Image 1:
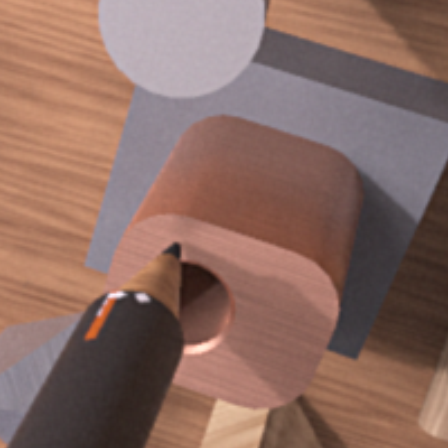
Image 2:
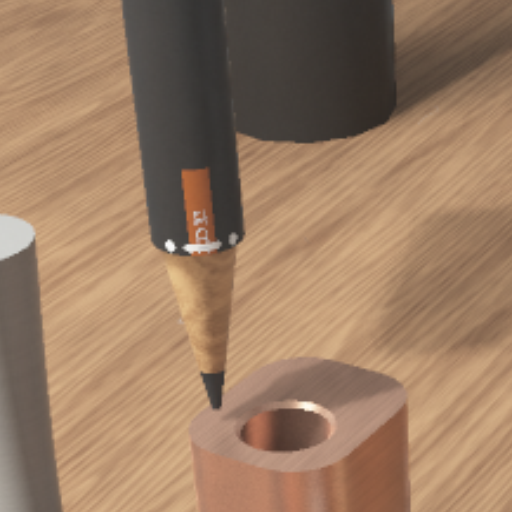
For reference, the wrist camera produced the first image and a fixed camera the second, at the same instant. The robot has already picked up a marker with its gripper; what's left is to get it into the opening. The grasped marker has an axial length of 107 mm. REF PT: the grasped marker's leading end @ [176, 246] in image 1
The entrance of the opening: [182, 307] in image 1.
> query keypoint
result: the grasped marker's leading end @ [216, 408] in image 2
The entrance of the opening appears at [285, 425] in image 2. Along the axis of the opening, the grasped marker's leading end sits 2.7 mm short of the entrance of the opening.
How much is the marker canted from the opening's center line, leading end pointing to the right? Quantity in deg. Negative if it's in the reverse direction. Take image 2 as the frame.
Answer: 0

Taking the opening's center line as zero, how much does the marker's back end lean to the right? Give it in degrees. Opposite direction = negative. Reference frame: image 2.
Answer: 0

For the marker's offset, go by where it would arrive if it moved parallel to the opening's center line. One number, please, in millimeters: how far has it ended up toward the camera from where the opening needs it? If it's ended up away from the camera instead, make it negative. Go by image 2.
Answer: -4.2 mm

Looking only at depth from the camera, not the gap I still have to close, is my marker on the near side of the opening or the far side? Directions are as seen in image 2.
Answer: It's on the far side.

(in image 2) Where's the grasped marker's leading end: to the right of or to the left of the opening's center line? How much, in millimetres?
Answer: Left, 13.1 mm

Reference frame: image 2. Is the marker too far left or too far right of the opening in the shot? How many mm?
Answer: Left, 13.1 mm

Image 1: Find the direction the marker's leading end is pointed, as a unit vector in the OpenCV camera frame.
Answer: [0.33, -0.49, 0.81]

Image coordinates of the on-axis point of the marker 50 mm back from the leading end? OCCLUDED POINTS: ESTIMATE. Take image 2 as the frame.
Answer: [190, 161]

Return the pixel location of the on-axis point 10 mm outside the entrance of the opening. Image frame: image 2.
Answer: [282, 380]

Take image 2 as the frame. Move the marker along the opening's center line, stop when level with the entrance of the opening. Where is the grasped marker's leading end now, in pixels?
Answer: [217, 420]

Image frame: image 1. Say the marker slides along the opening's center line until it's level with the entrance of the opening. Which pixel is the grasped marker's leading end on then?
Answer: [179, 240]
